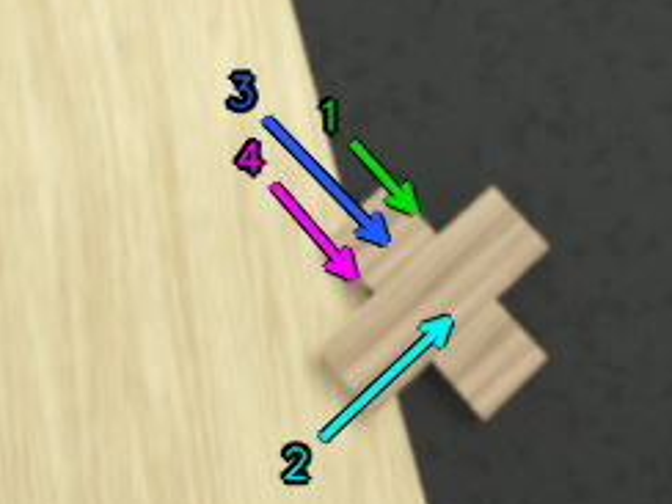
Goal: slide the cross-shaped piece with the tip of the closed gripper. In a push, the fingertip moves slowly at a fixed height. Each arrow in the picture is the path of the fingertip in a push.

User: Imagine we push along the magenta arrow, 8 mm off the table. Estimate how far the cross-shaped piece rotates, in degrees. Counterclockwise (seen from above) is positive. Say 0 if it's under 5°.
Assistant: 6
